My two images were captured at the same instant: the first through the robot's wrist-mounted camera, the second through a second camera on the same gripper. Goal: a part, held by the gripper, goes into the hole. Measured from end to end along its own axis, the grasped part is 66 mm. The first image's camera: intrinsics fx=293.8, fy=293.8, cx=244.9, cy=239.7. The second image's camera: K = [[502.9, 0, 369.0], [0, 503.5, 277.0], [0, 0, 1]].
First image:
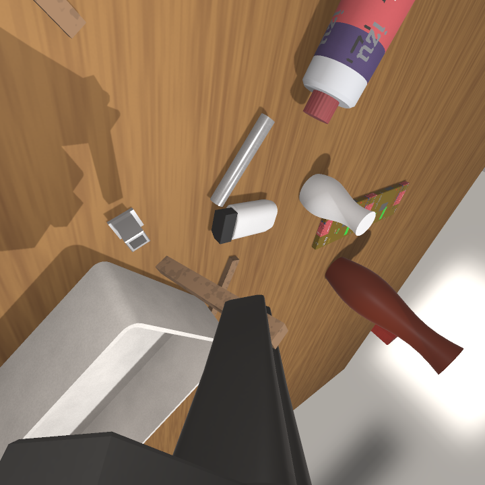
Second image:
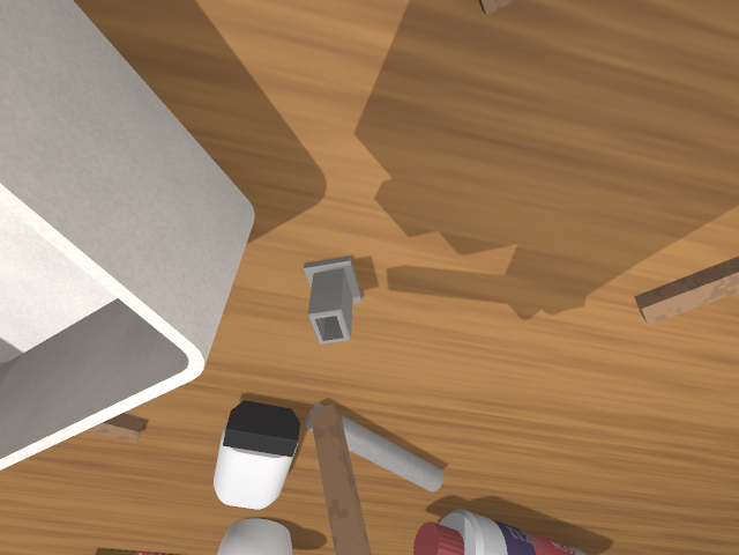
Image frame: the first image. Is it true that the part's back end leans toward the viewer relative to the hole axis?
Yes
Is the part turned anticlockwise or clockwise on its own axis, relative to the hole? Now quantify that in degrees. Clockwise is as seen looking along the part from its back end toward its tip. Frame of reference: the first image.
Anticlockwise, 1.8°
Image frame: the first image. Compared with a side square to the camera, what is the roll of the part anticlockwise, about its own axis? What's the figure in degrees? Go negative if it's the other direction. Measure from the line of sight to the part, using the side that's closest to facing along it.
-14.7
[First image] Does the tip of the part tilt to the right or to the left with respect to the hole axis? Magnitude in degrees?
Left, 13.8°
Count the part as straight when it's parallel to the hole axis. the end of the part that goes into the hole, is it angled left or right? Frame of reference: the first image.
left
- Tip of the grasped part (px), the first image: (163, 264)
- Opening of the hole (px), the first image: (138, 241)
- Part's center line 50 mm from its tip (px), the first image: (243, 313)
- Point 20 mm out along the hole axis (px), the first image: (155, 267)
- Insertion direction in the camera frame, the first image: [-0.59, -0.56, 0.58]
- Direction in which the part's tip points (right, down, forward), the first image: [-0.71, -0.28, 0.64]
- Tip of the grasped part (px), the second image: (325, 414)
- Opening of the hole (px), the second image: (329, 328)
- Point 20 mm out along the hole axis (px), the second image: (323, 398)
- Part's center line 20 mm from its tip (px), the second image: (346, 515)
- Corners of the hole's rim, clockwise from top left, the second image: (314, 319), (336, 315), (343, 337), (322, 340)
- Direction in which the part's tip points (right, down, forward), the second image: [-0.24, -0.75, 0.62]
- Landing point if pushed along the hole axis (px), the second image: (332, 340)
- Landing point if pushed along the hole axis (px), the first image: (145, 238)
